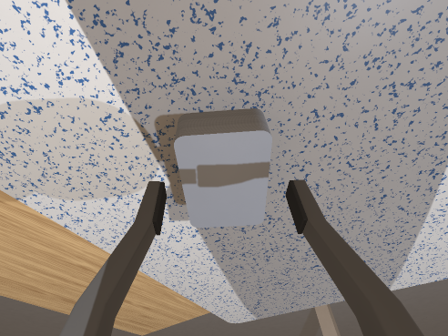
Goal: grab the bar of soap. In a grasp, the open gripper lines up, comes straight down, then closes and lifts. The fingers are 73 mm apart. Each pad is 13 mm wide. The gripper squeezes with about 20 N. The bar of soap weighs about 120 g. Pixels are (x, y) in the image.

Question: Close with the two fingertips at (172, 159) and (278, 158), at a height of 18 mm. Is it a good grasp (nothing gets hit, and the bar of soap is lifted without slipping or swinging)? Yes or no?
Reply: Yes
